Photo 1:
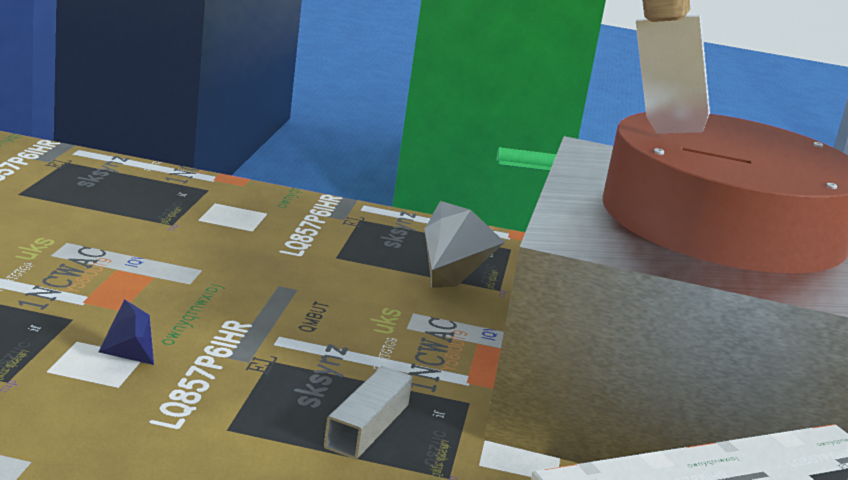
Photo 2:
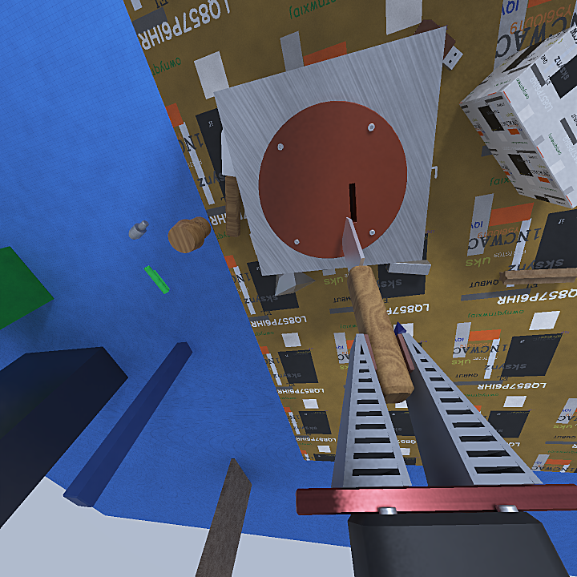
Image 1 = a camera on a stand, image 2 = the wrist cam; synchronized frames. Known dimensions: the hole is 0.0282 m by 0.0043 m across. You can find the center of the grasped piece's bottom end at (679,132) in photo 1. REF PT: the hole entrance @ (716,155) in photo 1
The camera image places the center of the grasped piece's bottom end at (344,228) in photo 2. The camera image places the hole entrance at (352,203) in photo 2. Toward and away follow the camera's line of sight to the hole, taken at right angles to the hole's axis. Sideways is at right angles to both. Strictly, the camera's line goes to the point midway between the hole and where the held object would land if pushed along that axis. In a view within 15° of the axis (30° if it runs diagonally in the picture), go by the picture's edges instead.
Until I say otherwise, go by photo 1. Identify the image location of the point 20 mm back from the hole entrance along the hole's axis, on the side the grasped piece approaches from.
(727,109)

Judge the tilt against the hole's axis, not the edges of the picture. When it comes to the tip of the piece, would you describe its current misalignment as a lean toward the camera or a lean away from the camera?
Away

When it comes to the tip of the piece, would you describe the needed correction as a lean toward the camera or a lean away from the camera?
Toward

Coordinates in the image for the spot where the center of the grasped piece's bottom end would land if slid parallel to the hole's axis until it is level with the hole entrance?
(677,142)

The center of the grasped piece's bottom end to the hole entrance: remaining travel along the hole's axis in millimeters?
4.6 mm

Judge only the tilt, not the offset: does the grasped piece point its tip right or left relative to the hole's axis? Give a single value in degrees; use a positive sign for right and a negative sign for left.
17

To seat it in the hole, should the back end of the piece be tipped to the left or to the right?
right

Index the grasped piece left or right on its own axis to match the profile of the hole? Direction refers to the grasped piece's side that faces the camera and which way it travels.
Right

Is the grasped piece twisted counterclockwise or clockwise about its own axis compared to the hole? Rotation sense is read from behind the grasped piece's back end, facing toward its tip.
Clockwise

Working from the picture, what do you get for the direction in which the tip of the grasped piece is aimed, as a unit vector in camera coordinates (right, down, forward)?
[0.19, 0.90, 0.40]

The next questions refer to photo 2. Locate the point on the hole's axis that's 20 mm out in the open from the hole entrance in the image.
(355,210)

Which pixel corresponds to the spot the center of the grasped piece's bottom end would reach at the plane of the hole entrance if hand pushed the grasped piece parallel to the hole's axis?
(344,226)

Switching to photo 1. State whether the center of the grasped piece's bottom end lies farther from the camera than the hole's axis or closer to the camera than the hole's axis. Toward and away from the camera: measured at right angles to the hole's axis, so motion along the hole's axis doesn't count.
Farther

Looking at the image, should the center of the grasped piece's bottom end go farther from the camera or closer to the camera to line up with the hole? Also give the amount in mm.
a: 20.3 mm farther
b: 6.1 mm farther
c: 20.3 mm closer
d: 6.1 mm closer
d

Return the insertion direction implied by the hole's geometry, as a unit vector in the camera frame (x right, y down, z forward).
[-0.14, 0.91, 0.38]

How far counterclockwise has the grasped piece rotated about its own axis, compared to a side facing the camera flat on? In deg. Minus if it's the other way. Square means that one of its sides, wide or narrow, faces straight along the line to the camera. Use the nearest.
-14

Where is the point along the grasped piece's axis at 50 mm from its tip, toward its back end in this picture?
(667,17)

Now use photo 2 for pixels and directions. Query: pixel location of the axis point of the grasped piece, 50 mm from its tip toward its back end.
(358,274)

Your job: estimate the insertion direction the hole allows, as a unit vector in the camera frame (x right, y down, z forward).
[0.14, -0.52, 0.84]

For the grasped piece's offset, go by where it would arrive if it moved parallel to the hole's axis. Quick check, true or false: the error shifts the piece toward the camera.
False

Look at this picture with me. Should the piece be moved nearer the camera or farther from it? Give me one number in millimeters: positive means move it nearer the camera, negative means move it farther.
+14.7 mm
